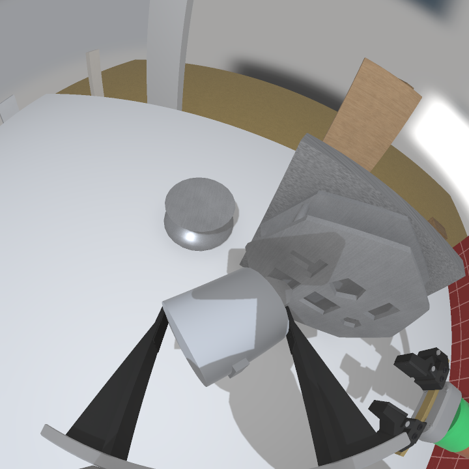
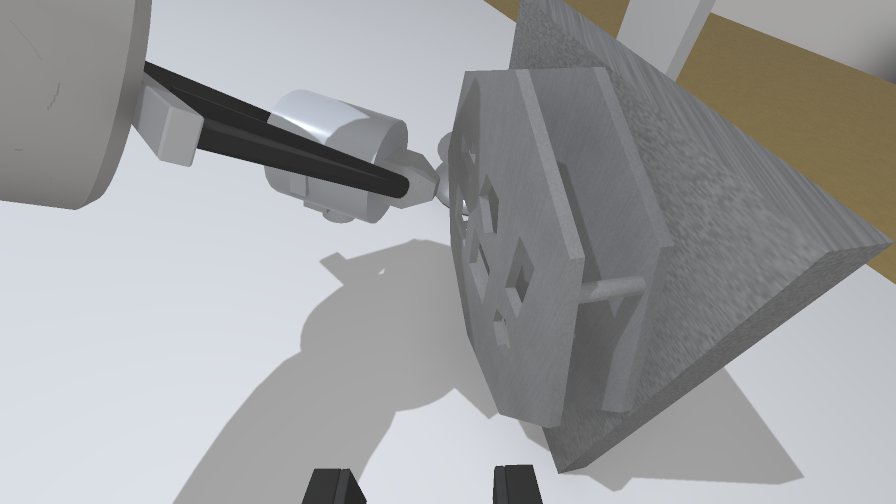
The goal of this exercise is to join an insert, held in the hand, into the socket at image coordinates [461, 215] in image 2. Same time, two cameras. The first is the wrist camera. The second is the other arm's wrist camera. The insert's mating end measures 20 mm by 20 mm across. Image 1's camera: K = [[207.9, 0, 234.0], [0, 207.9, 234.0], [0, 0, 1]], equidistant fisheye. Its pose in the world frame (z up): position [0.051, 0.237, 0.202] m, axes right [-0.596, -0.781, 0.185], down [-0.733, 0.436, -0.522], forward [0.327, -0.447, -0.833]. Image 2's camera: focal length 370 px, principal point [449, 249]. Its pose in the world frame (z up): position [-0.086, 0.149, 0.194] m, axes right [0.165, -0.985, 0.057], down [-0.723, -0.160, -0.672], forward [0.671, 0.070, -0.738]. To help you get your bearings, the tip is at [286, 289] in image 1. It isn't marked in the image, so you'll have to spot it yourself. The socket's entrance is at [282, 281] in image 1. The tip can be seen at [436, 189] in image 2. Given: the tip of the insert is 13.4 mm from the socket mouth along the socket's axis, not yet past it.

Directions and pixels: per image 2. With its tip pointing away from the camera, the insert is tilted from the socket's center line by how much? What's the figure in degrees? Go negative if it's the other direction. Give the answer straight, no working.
-18
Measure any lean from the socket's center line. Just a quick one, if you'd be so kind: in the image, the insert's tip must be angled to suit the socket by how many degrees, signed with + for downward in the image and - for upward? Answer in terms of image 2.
-23°
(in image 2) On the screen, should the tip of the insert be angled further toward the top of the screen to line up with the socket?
Yes
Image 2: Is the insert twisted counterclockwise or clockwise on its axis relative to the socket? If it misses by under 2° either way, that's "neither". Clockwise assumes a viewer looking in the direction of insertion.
counterclockwise
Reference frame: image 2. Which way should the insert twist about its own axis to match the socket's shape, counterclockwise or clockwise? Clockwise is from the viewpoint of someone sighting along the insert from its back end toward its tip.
clockwise
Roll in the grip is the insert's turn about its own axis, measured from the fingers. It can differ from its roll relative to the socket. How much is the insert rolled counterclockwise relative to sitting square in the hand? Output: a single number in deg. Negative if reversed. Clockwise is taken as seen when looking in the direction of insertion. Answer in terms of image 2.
-14
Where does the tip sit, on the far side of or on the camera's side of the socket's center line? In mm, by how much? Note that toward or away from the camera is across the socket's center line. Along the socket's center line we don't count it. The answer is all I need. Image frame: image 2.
camera's side, 13 mm
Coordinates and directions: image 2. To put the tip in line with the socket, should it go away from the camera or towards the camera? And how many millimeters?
away, 13 mm
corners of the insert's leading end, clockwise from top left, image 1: [284, 281], [293, 290], [288, 297], [280, 288]
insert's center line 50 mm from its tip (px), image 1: [217, 328]
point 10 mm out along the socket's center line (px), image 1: [277, 292]
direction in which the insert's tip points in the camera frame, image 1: [0.82, -0.28, 0.49]
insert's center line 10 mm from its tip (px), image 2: [415, 182]
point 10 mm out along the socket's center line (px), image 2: [441, 217]
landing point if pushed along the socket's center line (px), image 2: [464, 186]
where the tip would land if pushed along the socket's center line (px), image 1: [294, 273]
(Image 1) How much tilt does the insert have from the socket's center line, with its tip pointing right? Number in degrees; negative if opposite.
26
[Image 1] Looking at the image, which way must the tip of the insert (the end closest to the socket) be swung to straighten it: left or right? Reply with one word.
left
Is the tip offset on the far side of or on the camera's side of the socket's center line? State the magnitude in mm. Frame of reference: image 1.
camera's side, 18 mm
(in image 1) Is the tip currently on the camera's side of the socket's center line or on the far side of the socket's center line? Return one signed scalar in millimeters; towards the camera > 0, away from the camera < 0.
18
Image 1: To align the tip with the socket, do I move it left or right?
left
